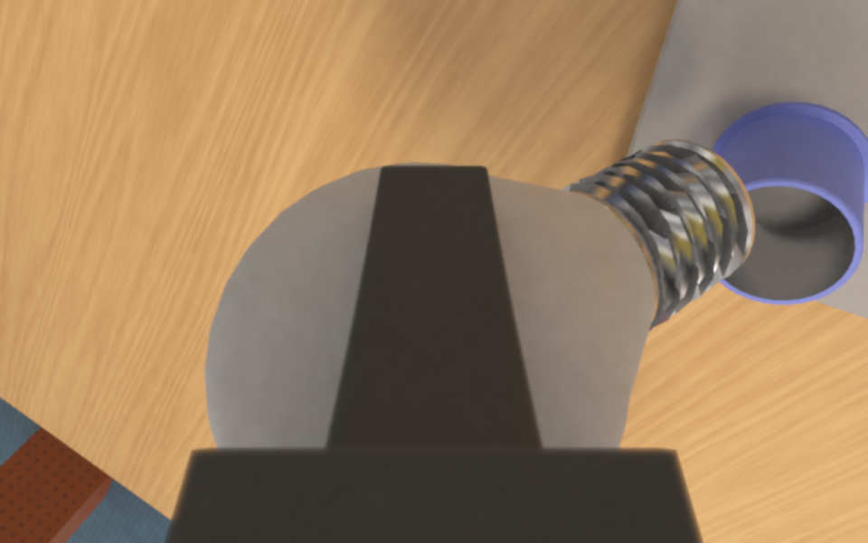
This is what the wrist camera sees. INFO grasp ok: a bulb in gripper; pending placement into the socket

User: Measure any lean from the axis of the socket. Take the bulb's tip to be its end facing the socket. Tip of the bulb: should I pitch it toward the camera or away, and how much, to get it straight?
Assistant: Toward, 1.9°

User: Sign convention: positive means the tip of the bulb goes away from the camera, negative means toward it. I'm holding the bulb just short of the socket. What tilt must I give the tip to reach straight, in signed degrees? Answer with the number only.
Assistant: -1.9
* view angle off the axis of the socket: 34.4°
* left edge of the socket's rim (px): (705, 232)
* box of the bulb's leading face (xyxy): [633, 142, 753, 273]
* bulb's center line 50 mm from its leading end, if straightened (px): (622, 424)
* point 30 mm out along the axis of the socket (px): (761, 347)
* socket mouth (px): (777, 245)
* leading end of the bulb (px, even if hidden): (689, 209)
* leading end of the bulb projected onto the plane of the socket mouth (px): (706, 153)
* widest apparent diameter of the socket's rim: 150 px
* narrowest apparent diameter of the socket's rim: 114 px

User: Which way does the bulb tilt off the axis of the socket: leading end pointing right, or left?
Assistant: right
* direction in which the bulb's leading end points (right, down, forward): [0.77, -0.40, 0.49]

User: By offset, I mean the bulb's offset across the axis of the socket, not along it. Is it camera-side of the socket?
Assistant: Yes.

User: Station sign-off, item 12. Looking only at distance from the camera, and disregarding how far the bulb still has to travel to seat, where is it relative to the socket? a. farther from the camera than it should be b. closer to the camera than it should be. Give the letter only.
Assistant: b
